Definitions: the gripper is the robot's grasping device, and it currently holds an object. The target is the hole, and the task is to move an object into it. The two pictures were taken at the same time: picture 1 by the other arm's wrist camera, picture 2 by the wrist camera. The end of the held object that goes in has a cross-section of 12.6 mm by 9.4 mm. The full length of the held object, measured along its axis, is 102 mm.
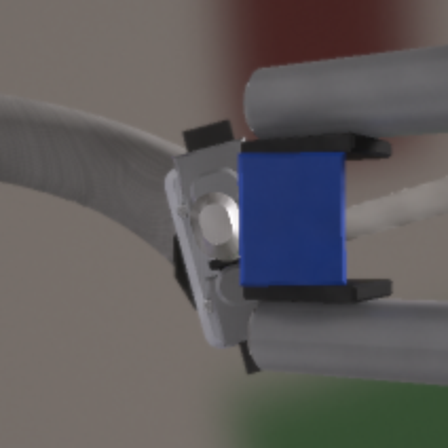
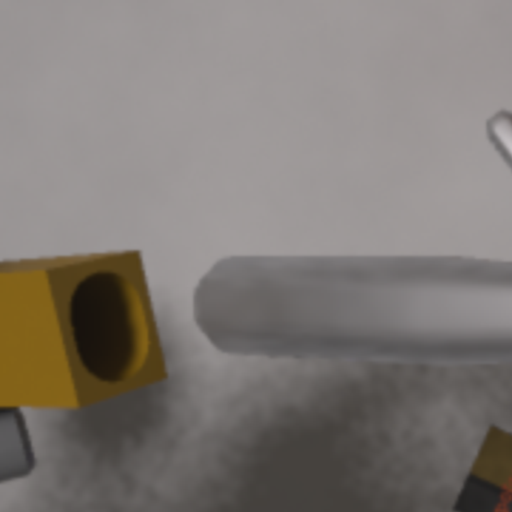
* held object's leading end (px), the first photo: [215, 224]
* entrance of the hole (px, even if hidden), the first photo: [284, 222]
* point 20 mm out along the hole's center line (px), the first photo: [281, 223]
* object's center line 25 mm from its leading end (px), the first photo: [222, 231]
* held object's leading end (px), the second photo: [210, 304]
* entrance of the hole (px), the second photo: [110, 327]
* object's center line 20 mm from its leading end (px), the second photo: [327, 307]
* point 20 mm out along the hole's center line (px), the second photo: [224, 323]
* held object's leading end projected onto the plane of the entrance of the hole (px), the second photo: [187, 305]
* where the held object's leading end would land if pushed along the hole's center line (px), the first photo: [214, 223]
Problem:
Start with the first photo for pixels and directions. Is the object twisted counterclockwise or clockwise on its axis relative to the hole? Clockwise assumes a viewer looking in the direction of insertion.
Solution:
clockwise
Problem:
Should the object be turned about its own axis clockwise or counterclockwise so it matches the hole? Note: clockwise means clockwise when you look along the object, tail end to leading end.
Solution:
counterclockwise
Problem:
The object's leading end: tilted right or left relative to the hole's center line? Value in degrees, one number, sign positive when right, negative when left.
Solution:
0
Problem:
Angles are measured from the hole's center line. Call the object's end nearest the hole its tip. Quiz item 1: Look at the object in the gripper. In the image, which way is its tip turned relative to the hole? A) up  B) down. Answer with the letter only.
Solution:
A
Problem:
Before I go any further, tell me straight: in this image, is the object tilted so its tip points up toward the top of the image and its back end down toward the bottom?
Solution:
Yes
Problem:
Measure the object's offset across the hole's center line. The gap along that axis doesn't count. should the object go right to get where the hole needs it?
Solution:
yes
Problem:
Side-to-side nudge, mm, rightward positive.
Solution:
12 mm
